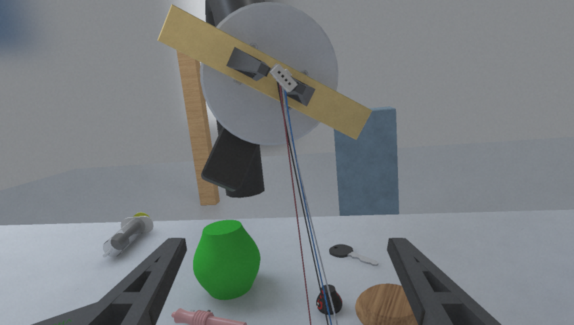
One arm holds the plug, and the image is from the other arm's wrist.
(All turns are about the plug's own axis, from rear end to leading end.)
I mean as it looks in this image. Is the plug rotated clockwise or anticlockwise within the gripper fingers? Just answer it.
Clockwise
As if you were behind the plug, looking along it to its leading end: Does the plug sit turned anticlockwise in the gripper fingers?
Yes
